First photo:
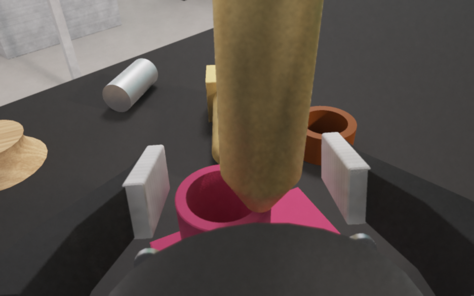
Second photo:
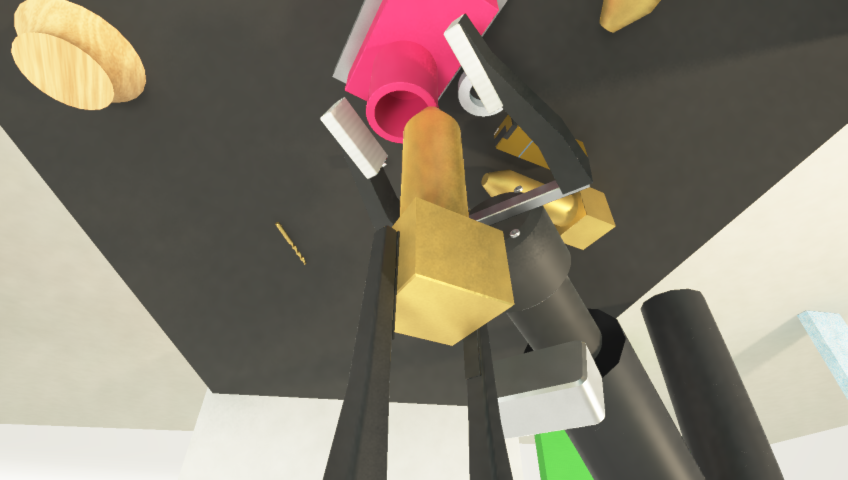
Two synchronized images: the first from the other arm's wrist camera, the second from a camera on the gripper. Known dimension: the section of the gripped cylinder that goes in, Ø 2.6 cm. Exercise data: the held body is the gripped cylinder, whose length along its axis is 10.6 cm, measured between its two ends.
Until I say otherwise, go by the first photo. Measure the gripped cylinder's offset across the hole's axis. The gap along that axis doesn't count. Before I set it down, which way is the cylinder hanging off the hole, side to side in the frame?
Right
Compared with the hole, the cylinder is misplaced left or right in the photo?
Right
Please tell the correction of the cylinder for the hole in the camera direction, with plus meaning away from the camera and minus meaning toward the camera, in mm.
+6.5 mm
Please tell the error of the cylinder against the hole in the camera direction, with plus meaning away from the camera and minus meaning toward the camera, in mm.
-6.5 mm
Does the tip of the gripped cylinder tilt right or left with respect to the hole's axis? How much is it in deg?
left, 1°
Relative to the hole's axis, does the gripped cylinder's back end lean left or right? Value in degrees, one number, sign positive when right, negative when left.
1
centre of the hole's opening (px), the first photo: [223, 194]
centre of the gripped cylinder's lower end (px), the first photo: [259, 202]
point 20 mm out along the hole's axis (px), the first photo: [220, 150]
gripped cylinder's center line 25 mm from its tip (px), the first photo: [261, 143]
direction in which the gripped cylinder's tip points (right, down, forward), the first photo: [0.01, 0.80, 0.60]
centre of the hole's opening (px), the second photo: [402, 115]
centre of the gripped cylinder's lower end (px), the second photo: [431, 114]
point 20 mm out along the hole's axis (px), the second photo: [400, 142]
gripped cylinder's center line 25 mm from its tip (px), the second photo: [432, 148]
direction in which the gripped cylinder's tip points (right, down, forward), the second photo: [-0.01, -0.79, 0.62]
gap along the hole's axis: 0.0020 m
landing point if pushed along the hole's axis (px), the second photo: [431, 112]
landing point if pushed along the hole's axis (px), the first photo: [259, 206]
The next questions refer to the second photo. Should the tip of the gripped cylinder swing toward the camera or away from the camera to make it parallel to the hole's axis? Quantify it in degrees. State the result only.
toward, 1°
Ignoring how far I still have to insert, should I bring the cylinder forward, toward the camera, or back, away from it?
I should bring it back.
